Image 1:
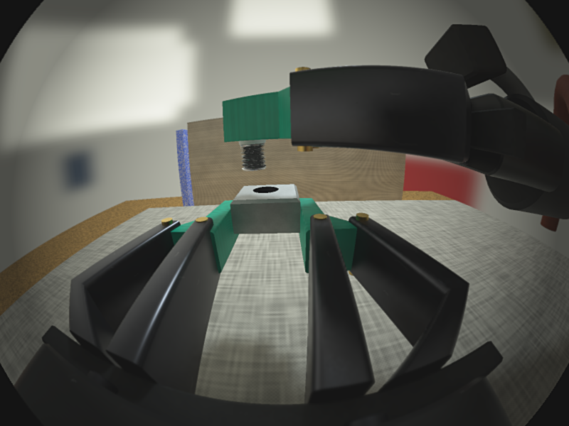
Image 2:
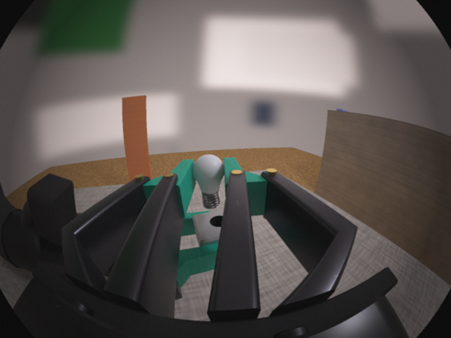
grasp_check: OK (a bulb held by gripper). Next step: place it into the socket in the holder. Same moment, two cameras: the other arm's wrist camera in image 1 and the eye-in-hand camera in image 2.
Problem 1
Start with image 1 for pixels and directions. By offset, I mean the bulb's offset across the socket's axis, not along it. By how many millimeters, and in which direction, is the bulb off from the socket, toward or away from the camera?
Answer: 2.8 mm toward the camera
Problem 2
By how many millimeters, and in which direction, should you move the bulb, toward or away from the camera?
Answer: 2.8 mm away from the camera
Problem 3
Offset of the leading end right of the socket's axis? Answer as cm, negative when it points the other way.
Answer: -0.51
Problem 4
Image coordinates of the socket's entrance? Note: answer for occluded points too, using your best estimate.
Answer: (265, 189)
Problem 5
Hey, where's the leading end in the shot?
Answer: (254, 168)
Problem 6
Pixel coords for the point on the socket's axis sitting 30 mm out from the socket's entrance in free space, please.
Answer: (262, 129)
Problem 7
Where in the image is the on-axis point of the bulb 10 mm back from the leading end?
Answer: (252, 148)
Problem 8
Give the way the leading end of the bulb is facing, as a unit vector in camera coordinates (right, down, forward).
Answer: [0.04, 0.93, 0.36]
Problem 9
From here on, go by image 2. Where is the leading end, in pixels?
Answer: (211, 204)
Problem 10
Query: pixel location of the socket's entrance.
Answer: (219, 221)
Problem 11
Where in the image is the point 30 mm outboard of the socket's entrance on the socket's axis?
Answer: (216, 181)
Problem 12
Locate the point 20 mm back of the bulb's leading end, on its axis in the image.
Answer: (209, 177)
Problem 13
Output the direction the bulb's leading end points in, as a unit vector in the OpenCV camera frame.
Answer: [0.04, 0.95, 0.32]
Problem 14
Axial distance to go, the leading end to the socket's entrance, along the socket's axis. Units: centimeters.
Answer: 1.14 cm
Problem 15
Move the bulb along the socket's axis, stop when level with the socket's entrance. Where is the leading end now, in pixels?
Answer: (212, 218)
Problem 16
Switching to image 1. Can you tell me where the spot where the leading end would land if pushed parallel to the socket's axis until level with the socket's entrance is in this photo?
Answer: (255, 191)
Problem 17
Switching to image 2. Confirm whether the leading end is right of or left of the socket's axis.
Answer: Left
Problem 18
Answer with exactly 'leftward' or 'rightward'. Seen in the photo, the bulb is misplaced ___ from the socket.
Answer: leftward
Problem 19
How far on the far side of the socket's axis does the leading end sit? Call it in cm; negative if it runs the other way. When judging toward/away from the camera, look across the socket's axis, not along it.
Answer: 0.38
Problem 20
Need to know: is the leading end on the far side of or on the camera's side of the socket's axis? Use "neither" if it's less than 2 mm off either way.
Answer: Far side
